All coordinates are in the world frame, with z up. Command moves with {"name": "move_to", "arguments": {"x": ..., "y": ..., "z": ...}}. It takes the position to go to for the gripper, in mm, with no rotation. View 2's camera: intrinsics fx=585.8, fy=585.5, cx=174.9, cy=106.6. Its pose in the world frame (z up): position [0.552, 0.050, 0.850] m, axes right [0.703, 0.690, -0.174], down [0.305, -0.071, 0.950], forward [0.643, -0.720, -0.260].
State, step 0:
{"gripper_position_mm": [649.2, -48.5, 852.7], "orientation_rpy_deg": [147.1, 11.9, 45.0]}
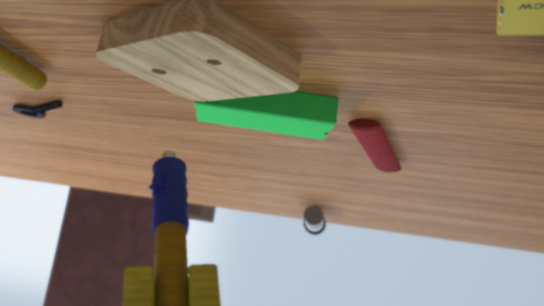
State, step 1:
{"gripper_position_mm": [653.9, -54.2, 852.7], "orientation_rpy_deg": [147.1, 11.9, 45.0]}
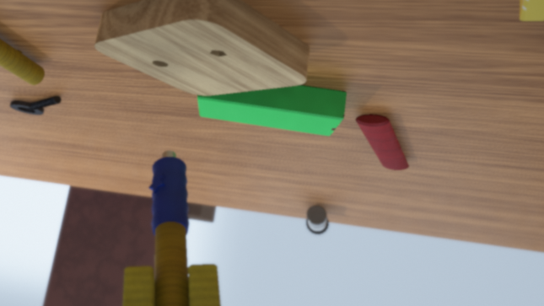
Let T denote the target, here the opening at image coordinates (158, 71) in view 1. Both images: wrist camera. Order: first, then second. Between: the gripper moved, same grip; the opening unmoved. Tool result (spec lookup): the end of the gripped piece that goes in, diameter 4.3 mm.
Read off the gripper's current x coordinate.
653.9 mm
